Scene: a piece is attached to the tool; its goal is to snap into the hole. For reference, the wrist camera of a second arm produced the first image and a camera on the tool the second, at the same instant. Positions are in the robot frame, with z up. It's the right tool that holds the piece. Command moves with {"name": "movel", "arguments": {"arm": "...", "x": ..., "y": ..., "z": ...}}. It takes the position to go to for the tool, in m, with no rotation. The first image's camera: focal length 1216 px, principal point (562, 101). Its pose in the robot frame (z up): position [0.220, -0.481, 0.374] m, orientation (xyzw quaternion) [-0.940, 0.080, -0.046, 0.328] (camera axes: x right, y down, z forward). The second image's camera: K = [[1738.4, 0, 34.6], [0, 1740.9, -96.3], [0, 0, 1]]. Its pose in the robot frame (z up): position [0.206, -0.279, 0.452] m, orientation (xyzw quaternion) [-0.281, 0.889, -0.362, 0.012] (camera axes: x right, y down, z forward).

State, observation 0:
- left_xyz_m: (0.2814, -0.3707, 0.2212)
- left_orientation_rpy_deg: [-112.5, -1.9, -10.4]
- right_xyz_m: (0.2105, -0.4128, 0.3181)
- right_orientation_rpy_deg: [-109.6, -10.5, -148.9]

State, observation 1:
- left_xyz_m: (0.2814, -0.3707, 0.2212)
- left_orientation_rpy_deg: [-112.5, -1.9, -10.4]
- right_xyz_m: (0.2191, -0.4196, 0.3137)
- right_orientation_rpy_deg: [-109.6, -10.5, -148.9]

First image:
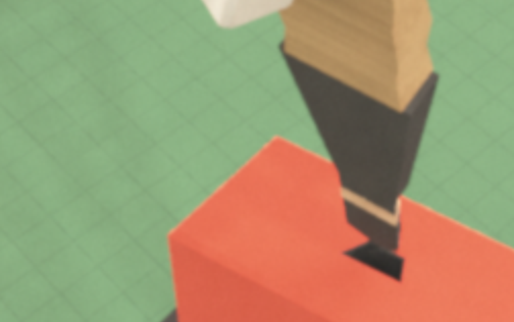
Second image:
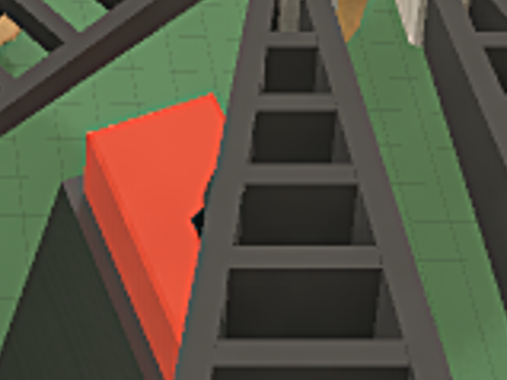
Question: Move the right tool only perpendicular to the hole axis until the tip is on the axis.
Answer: {"name": "movel", "arguments": {"arm": "right", "x": 0.2190, "y": -0.4196, "z": 0.3137}}
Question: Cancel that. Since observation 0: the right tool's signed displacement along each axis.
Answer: (0.0086, -0.0068, -0.0044)
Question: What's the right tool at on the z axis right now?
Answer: 0.3137
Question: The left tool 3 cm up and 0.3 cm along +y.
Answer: {"name": "movel", "arguments": {"arm": "left", "x": 0.2814, "y": -0.3677, "z": 0.2512}}
